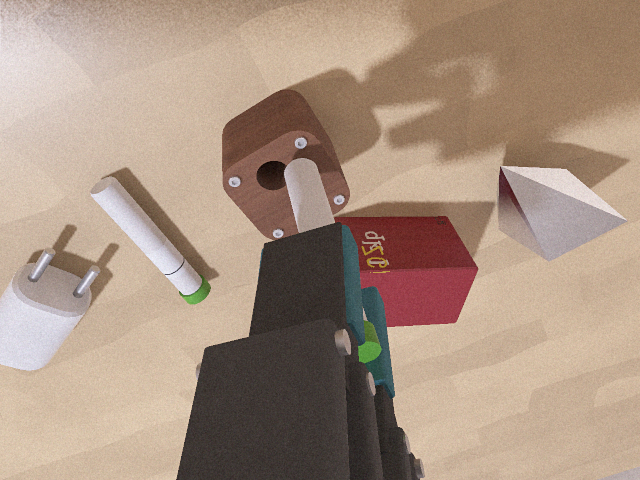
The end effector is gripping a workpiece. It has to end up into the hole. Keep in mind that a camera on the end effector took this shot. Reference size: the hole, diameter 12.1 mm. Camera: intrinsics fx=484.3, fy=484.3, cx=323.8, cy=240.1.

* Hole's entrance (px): (273, 175)
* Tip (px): (300, 170)
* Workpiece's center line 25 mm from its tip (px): (315, 222)
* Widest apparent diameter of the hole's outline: 34 px
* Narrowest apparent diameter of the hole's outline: 29 px
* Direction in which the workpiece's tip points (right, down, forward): [-0.22, -0.74, 0.63]
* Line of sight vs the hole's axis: 32°
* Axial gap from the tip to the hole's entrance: 4 mm
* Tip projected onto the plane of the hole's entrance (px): (298, 163)
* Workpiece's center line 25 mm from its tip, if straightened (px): (310, 213)
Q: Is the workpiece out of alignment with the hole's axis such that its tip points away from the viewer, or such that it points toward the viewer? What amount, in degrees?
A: Toward, 10°
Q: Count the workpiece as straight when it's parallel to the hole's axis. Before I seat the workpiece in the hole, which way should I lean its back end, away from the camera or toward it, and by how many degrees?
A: Toward the camera, by 10 degrees.
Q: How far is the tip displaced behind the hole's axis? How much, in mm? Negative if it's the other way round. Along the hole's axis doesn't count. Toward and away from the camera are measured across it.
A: -3
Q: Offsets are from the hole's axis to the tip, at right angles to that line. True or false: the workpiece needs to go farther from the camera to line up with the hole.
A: True
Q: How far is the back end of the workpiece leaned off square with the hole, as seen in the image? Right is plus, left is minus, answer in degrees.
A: 2°
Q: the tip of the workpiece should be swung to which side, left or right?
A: right
